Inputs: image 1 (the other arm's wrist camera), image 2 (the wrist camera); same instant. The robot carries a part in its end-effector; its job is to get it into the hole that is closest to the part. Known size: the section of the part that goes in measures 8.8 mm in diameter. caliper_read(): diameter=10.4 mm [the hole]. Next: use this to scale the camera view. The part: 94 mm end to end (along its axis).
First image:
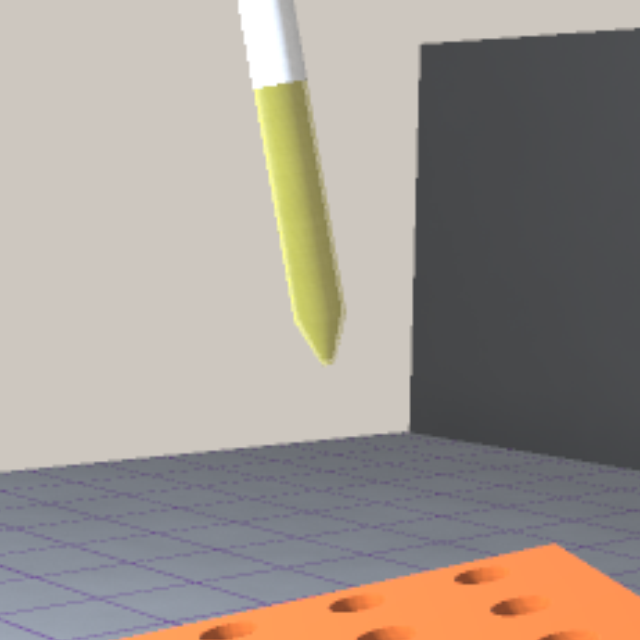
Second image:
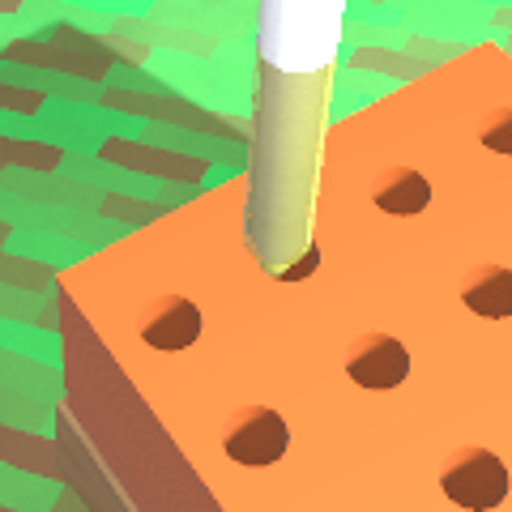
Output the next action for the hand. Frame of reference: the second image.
Shift the part 2.5 mm toward the camera. Then push it straight in.
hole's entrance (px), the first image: [357, 603]
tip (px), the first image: [328, 363]
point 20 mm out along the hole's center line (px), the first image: [338, 493]
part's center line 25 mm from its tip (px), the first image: [303, 216]
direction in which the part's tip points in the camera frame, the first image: [0.16, 0.96, 0.21]
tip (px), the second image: [273, 268]
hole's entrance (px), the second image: [254, 435]
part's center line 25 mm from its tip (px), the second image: [284, 156]
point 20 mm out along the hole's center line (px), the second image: [261, 369]
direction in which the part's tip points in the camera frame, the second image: [0.01, 0.64, 0.77]
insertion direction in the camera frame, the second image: [0.01, 0.64, 0.77]
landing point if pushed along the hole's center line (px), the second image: [257, 420]
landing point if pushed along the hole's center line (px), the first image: [369, 603]
